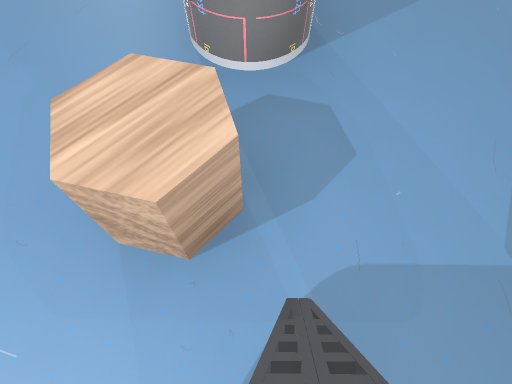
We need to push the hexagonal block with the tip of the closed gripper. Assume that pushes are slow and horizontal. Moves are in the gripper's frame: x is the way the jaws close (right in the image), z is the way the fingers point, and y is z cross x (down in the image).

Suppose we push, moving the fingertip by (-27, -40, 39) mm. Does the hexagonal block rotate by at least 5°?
Yes.
